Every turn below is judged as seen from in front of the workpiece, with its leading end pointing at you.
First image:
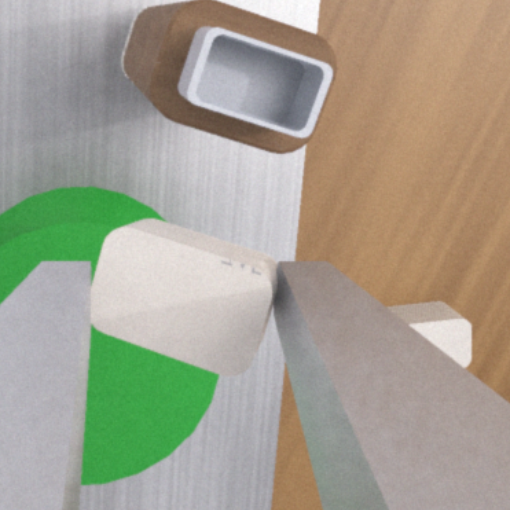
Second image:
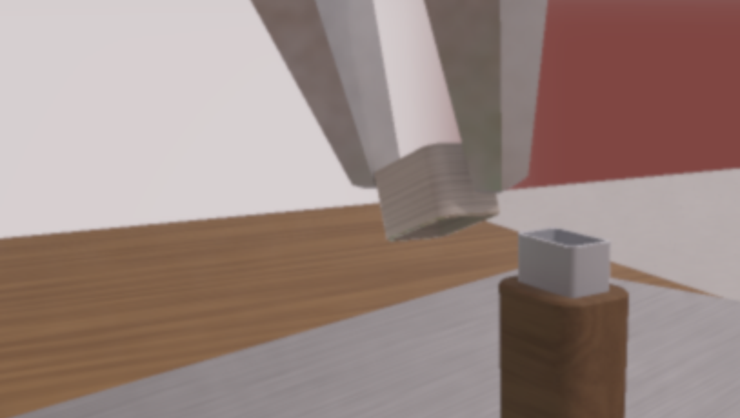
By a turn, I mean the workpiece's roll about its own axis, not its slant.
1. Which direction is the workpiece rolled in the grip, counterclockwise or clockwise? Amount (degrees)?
15.8° counterclockwise
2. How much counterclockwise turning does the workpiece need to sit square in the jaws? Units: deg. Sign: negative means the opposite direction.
-15.8
